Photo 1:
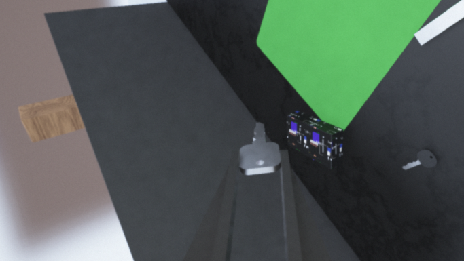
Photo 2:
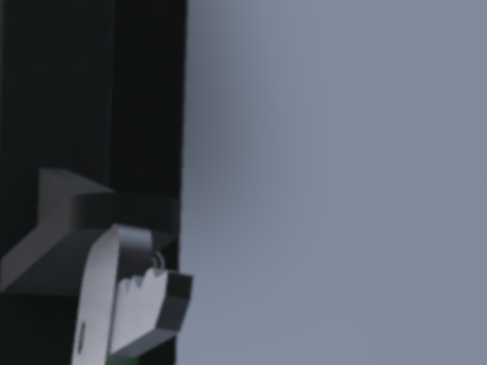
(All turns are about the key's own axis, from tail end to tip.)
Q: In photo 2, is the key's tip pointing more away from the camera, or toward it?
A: toward

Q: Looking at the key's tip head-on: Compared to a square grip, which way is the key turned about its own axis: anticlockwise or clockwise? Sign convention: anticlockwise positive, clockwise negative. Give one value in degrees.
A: -6

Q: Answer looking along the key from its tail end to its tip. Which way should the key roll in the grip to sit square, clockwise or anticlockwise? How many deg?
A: 6° clockwise

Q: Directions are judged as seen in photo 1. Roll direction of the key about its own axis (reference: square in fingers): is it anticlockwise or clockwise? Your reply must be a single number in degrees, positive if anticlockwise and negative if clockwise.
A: 6
